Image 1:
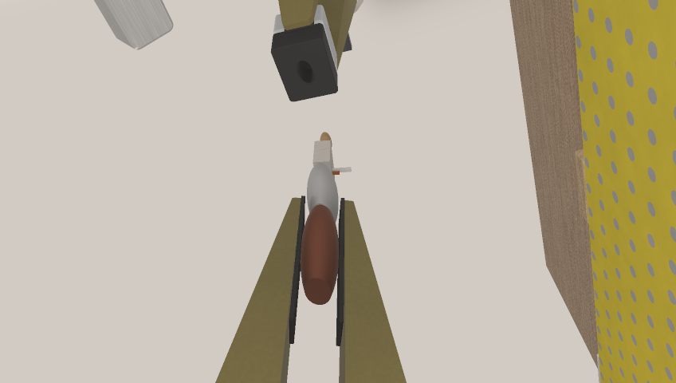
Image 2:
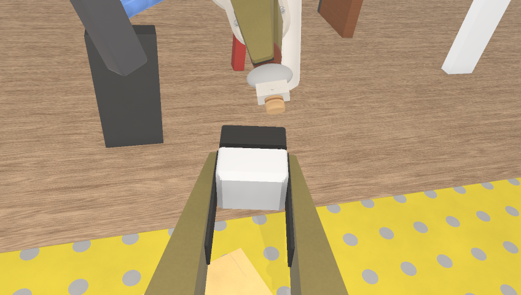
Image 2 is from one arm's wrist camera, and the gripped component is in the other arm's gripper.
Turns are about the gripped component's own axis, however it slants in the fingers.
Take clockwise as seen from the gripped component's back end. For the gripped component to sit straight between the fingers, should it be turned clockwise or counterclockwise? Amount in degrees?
8° clockwise
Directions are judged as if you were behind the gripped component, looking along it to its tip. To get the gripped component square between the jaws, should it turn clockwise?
Yes
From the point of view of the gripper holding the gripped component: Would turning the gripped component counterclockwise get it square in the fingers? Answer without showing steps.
No
